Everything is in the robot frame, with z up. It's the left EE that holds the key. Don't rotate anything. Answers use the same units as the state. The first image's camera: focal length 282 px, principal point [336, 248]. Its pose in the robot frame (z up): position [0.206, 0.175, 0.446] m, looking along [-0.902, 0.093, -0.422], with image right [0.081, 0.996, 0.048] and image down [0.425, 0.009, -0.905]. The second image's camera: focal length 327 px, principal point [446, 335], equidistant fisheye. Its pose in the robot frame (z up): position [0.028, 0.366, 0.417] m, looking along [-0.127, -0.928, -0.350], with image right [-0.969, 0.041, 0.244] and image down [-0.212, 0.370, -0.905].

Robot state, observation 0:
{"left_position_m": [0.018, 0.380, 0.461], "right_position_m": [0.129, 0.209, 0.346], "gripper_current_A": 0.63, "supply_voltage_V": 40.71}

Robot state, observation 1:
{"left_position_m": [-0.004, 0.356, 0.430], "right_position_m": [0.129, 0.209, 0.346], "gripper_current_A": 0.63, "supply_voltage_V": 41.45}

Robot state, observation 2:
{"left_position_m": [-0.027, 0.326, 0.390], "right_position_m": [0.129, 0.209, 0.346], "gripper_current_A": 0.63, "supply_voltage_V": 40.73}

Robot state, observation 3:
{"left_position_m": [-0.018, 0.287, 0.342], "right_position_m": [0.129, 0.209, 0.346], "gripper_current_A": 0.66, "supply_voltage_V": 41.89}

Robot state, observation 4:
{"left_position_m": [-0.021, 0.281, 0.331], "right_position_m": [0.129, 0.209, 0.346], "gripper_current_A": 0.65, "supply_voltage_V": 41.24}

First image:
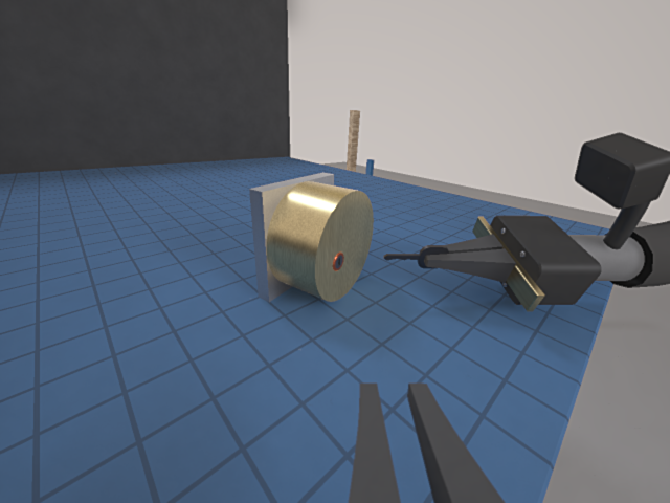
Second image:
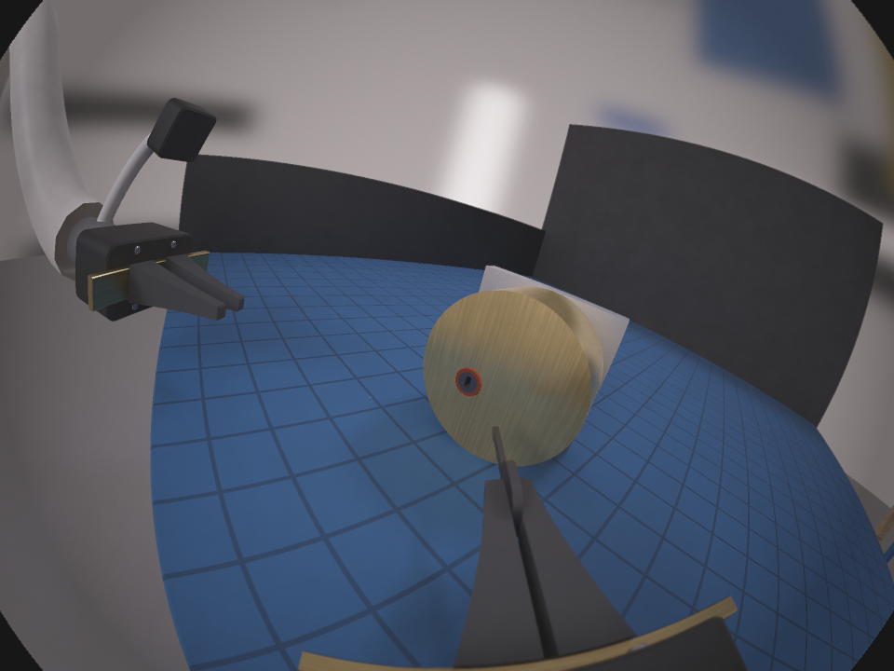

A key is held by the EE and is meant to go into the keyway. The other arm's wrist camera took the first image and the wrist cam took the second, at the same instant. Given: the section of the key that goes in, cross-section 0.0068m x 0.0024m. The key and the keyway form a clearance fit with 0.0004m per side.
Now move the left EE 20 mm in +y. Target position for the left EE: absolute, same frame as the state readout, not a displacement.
[-0.021, 0.301, 0.331]
